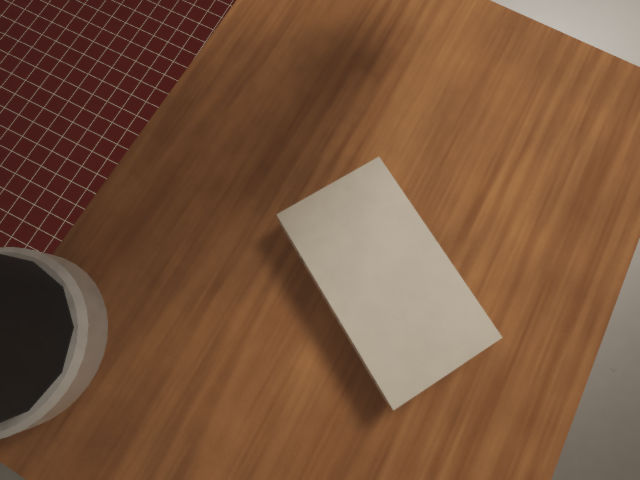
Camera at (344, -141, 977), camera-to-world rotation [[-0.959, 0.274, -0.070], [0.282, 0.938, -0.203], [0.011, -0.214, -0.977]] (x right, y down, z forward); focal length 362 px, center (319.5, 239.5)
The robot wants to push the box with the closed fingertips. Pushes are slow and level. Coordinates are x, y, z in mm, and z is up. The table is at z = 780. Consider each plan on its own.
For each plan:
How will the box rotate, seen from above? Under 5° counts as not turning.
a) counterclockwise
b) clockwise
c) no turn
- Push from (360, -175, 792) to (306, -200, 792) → b
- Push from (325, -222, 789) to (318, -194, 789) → c
